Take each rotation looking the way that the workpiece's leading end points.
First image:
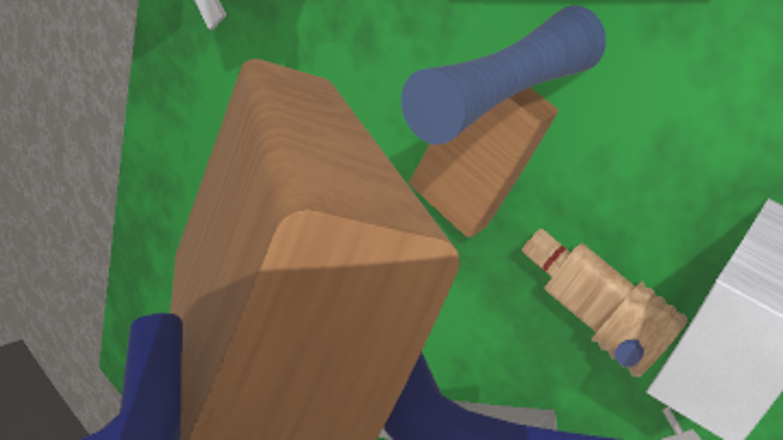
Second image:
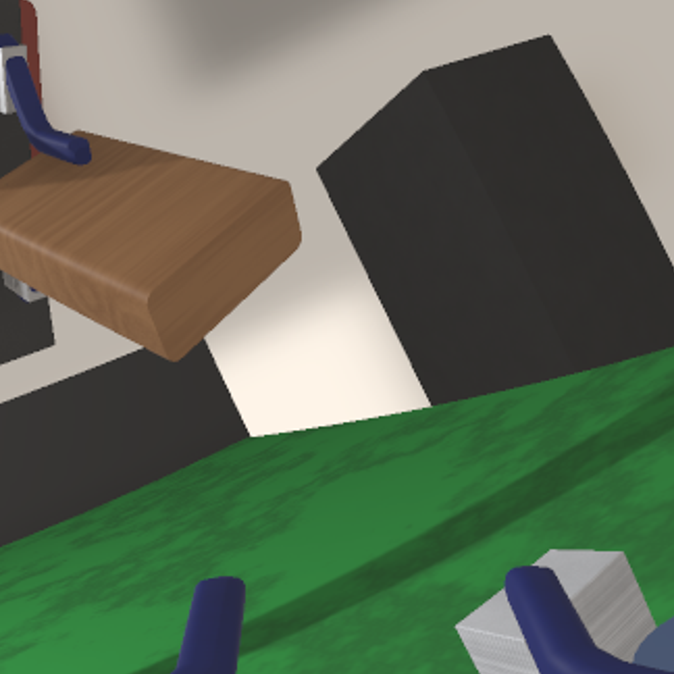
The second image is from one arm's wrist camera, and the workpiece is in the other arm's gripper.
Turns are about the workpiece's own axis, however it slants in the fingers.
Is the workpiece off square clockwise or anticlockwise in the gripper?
clockwise

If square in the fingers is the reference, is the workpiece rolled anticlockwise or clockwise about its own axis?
clockwise
